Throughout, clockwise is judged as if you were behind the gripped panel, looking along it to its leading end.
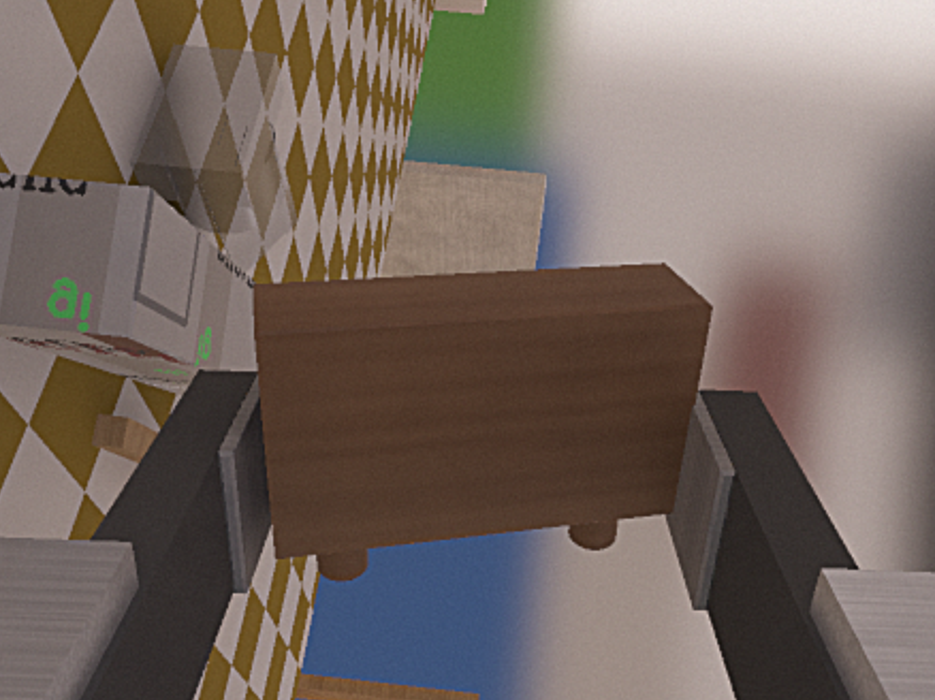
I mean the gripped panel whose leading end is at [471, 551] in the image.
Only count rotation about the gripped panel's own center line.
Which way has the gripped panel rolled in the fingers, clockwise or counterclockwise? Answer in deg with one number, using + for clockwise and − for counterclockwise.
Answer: -14

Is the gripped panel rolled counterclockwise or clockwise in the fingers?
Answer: Counterclockwise
